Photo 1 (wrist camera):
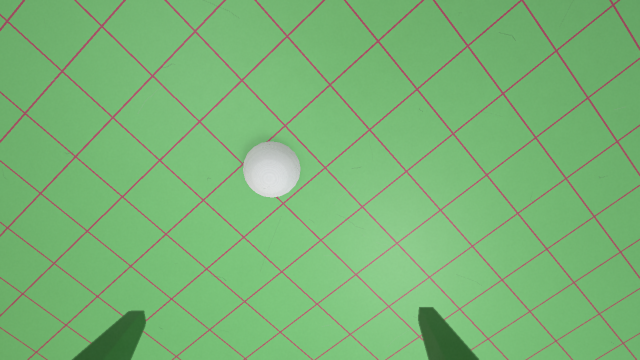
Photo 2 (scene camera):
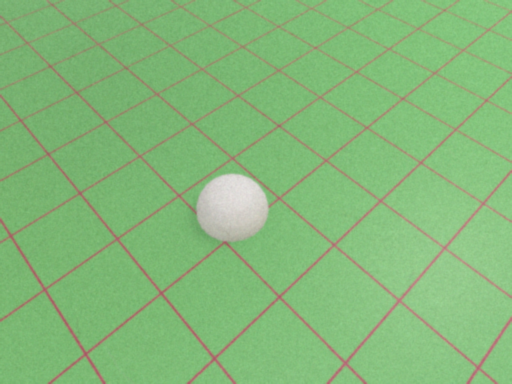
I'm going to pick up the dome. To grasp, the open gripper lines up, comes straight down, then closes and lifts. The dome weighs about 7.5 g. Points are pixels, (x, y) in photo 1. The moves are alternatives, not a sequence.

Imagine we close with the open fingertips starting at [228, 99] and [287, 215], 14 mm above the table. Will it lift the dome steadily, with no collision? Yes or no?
No

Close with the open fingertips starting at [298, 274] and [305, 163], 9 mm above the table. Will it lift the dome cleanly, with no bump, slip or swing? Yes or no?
No

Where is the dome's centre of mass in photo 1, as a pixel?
[271, 172]
